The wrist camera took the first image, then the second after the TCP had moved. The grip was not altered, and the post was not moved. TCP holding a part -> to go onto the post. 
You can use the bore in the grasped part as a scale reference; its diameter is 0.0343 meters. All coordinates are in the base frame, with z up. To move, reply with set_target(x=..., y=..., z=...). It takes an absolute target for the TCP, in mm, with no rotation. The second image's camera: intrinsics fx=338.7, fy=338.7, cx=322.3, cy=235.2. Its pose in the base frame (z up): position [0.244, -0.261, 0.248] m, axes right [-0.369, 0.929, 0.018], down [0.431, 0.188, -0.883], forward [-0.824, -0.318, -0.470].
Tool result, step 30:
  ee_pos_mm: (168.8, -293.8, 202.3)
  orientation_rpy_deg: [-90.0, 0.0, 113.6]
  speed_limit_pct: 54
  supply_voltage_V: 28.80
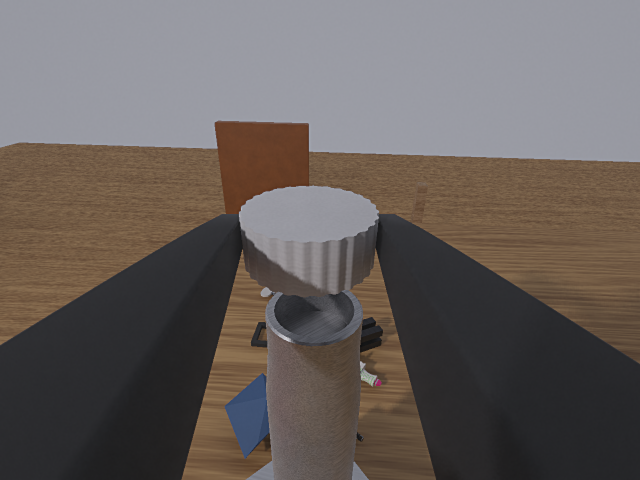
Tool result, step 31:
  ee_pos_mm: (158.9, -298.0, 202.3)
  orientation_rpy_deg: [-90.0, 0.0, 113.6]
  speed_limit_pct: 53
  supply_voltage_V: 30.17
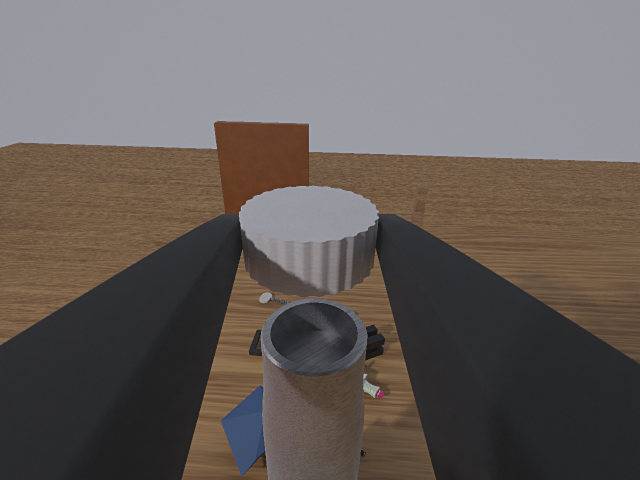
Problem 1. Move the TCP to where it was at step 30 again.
set_target(x=168.8, y=-293.8, z=202.3)

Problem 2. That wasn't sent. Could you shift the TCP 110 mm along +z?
set_target(x=158.9, y=-298.0, z=312.3)
